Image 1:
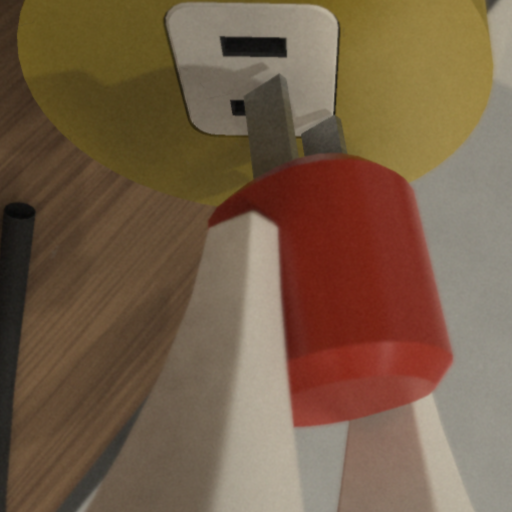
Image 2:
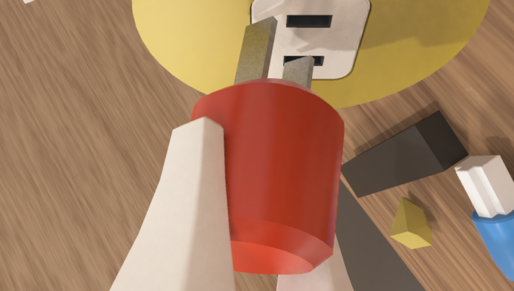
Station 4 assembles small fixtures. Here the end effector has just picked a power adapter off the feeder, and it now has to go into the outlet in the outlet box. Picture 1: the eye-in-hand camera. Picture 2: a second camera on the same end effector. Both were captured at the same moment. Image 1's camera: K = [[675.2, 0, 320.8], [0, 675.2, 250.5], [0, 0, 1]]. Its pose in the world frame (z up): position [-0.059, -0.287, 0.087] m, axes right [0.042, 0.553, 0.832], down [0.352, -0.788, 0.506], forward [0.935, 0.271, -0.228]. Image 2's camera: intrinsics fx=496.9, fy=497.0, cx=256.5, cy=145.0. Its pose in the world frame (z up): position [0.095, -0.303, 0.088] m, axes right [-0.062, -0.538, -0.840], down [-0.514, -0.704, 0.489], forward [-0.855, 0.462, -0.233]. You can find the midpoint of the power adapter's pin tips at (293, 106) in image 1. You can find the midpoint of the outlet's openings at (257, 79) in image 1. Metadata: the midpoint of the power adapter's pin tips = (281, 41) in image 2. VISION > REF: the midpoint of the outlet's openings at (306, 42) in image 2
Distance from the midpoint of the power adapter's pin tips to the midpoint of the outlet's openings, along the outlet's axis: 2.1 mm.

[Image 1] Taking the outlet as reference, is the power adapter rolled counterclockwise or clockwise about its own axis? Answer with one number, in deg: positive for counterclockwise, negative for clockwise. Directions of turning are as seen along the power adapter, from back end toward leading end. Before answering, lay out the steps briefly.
Across its leading end, its midline runs from (276, 116) to (311, 95)
Matched to the outlet, that would run from (271, 108) to (316, 103)
So it's rolled about 37° counterclockwise
So: 37

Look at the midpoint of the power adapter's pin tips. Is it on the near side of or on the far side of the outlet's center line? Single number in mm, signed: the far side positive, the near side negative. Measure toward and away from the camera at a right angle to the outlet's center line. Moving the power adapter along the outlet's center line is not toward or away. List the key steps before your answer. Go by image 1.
Image 1: leading end at (293, 106), outlet at (257, 79)
Image 2: leading end at (281, 41), outlet at (306, 42)
Let g be the gap along the axis, d the offset away from image 1's camera, and s the offset to the right in image 1
s ≈ 5.2 mm
In image 1 it looks 3.1 mm out along the axis: 0.77 g + 0.64 d - 0.02 s = 3.1
In image 2 it looks -0.4 mm out along the axis: 0.79 g - 0.6 d - 0.11 s = -0.4
Solving: g = 2.1 mm, d = 2.5 mm
So: 2.5

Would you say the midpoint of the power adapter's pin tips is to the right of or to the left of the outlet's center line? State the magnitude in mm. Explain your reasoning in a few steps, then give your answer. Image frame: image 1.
Leading end at (293, 106), outlet at (257, 79)
Gap along the axis ≈ 2.1 mm
Pushed straight in, it lands at (294, 93)
Its miss has a component of 37.6 px right
Scale that way ≈ 7.16 px/mm
Offset = 37.6 / 7.16 = 5.3 mm
So: 5.3 mm right

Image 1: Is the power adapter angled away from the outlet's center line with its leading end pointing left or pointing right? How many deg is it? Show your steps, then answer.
Leading end at (293, 106)
30 mm back along its center line: (325, 303)
If it were straight, that would be at (287, 305)
The difference has a component of 37.3 px right
At about 8.21 px/mm, that's 37.3 / 8.21 = 4.5 mm
Its back end leans asin(4.5 / 30) = 9° that way, so its leading end points left
So: 9° left

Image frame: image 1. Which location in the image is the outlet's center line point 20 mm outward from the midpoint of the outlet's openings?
(249, 205)

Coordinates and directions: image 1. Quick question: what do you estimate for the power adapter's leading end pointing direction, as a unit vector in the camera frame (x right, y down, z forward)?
[-0.14, -0.89, 0.43]

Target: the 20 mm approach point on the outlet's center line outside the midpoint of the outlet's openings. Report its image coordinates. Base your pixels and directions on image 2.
(309, 131)

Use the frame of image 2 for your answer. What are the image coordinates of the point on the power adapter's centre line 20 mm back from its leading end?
(265, 132)

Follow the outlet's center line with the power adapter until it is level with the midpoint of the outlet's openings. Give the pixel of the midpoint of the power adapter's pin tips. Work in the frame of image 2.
(281, 32)
